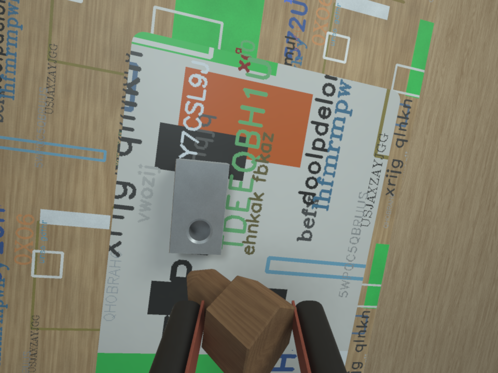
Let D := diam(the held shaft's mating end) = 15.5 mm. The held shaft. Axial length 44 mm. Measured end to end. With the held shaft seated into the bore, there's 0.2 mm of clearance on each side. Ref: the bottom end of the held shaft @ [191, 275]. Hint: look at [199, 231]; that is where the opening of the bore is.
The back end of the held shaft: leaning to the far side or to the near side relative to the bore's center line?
far side
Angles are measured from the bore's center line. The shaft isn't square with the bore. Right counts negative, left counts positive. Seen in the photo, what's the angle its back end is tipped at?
-39°
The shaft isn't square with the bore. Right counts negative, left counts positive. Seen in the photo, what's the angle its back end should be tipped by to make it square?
39°
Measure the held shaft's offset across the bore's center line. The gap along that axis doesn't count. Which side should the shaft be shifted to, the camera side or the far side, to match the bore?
The far side, 5.8 mm.
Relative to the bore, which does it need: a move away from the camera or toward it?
away
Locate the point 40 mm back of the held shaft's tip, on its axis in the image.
[262, 337]
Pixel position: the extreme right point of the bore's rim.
[210, 232]
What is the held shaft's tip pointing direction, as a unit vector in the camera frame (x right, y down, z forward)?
[-0.72, -0.25, 0.64]
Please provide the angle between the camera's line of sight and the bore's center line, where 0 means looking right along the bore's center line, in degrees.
18°
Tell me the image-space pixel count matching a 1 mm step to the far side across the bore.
1.3
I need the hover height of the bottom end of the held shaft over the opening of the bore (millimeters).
78.7 mm
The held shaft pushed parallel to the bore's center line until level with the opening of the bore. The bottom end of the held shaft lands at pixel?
[198, 223]
